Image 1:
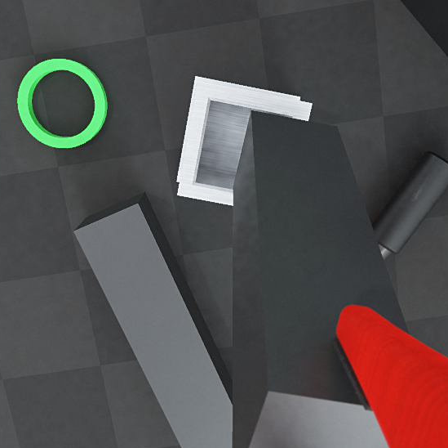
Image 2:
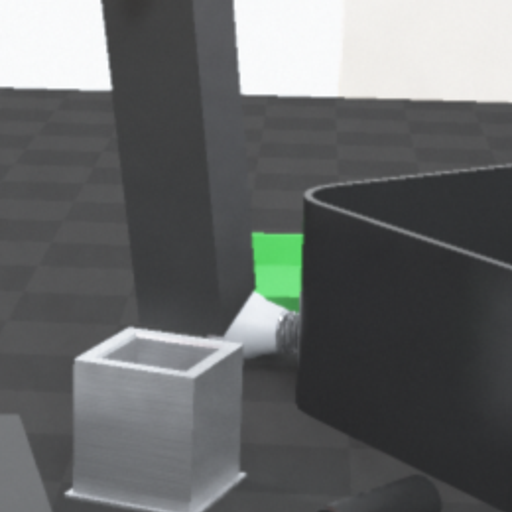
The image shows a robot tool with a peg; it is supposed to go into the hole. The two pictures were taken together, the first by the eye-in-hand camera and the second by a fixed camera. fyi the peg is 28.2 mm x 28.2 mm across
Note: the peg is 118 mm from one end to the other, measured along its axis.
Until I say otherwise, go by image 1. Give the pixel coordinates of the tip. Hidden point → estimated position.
(283, 157)

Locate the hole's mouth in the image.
(243, 150)

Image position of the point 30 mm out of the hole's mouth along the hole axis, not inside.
(249, 159)

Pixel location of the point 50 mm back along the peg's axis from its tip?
(296, 241)

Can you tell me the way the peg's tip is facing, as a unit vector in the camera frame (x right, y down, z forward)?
[0.03, -0.56, 0.83]

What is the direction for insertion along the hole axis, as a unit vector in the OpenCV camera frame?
[0.00, -0.24, 0.97]

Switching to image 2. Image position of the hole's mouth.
(160, 351)

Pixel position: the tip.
(198, 305)

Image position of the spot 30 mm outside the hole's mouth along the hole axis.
(162, 260)

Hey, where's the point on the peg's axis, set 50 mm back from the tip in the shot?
(184, 167)

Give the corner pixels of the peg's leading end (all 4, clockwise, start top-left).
(174, 274), (256, 287), (223, 337), (139, 323)

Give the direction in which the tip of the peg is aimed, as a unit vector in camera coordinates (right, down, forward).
[0.11, 0.82, 0.56]

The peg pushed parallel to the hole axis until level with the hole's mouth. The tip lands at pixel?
(197, 355)

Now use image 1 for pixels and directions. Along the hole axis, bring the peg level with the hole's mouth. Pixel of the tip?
(277, 152)

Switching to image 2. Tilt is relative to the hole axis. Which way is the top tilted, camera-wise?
Toward the camera.

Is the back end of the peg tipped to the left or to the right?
left

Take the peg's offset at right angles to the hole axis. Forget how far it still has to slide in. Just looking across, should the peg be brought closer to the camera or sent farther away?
farther away

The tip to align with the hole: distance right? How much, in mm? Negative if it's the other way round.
-11.7
